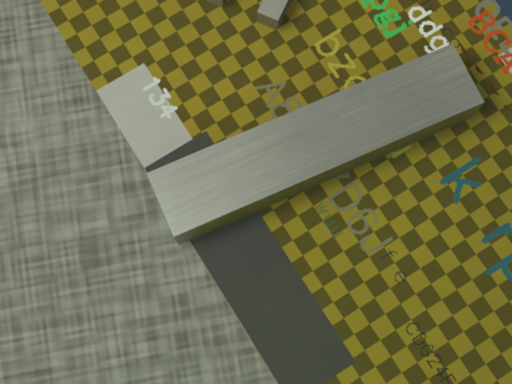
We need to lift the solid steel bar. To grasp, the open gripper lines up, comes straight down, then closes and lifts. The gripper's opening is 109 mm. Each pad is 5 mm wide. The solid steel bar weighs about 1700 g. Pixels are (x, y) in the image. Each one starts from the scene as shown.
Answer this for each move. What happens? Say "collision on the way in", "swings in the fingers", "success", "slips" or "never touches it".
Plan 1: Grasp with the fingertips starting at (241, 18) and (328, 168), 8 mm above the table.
collision on the way in
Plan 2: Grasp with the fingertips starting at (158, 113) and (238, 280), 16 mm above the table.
swings in the fingers
